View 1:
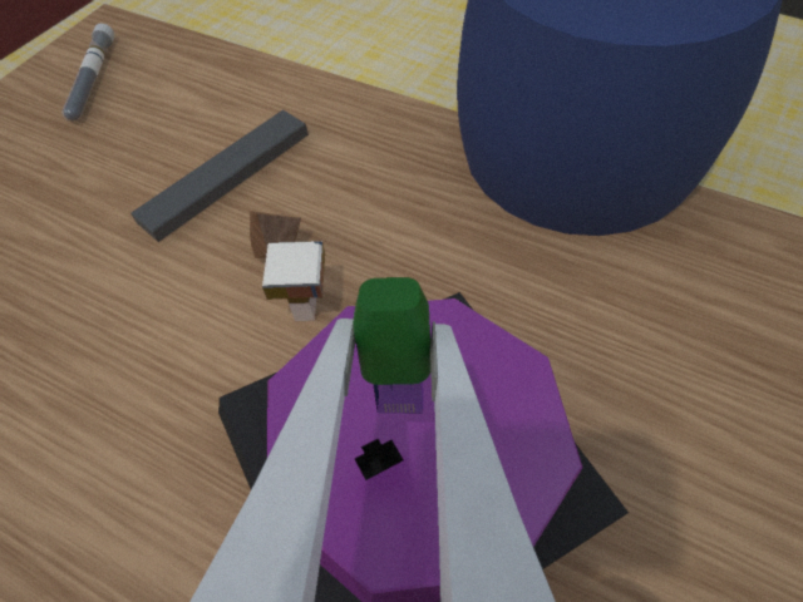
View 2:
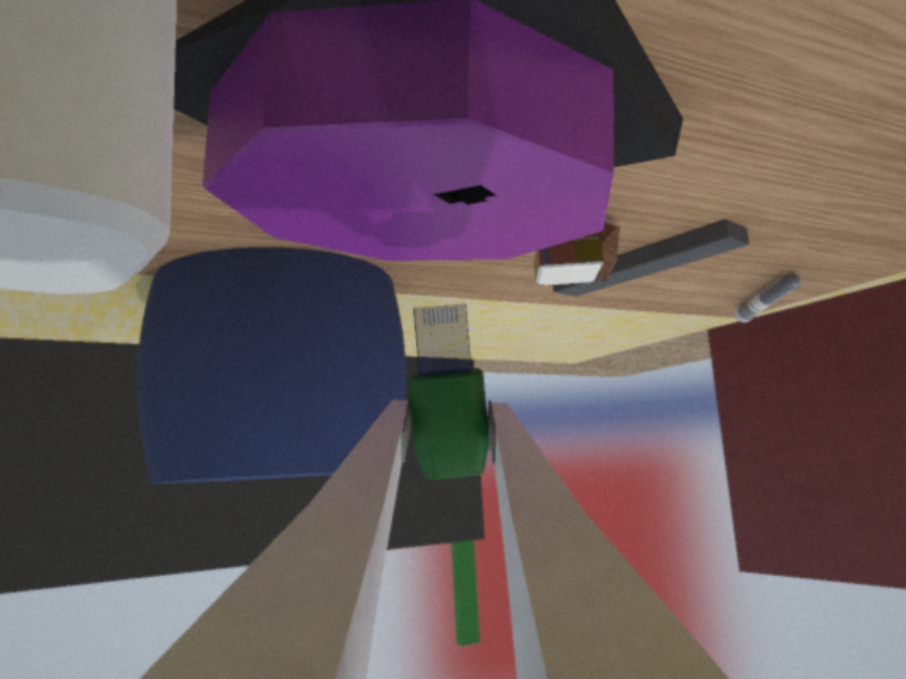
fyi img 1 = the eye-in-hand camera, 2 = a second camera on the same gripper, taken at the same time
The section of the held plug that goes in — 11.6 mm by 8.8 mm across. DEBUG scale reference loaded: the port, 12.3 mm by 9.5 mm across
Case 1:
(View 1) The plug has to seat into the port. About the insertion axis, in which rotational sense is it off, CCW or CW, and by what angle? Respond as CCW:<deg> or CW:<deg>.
CW:32
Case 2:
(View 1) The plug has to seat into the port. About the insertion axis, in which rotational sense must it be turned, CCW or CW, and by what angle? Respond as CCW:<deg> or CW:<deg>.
CCW:32
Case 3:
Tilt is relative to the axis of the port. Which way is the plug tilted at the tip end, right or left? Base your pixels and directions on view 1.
Right
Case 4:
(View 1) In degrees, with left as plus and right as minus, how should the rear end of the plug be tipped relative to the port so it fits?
-7°
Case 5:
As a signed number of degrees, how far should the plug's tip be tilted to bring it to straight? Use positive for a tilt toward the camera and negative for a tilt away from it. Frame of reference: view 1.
-11°
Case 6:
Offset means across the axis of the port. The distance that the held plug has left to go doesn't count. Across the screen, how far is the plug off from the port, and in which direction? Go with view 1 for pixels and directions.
5 mm to the right
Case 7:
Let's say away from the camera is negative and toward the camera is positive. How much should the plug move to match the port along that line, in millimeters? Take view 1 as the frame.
+6 mm
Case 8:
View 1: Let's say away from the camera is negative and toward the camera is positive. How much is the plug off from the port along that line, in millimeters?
-6 mm
